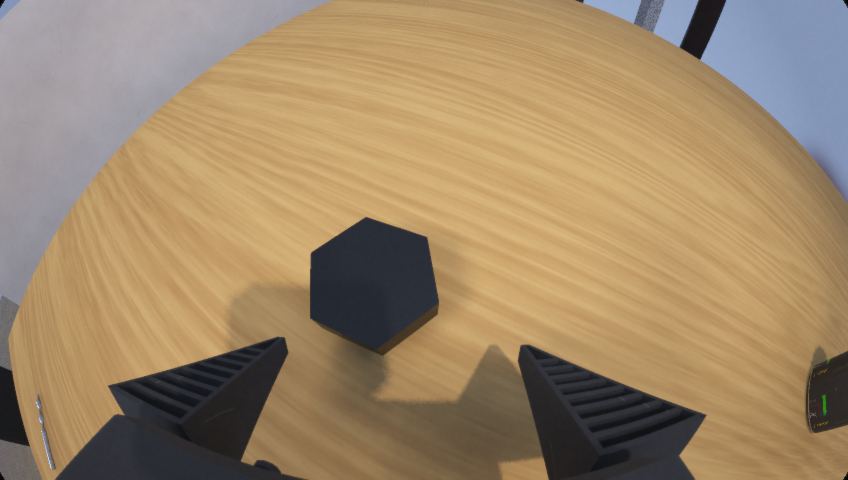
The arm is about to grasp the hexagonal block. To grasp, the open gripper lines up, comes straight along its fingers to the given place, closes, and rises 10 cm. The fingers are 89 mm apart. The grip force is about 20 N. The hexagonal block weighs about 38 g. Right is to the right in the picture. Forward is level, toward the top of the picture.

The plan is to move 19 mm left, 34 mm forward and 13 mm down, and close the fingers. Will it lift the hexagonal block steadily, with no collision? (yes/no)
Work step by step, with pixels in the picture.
Open fingertips: [274, 278] and [460, 284]
Their height above the table: 8 mm
Way in: clear.
The fingers overlap it by 16 mm from their tips.
Width at the pads: 55 mm
Once gripped, the pads press on it head-on.
Weight: about 38 g
Center of mass: [373, 284]
The pads can hold that.
Answer: yes
